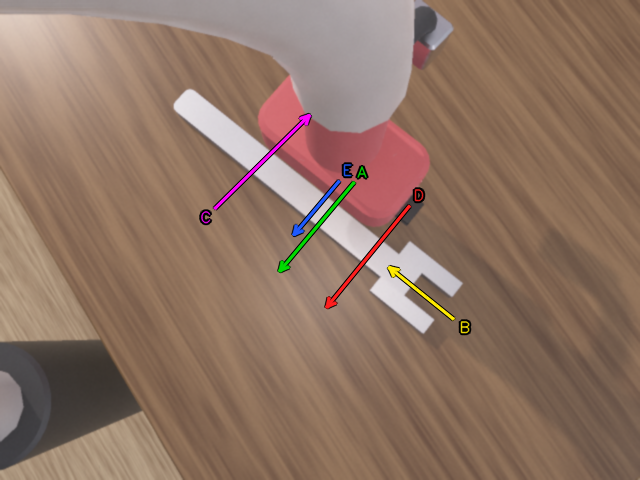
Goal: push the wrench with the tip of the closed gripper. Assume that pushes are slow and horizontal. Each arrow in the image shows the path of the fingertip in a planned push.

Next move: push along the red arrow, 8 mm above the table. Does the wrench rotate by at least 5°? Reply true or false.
true
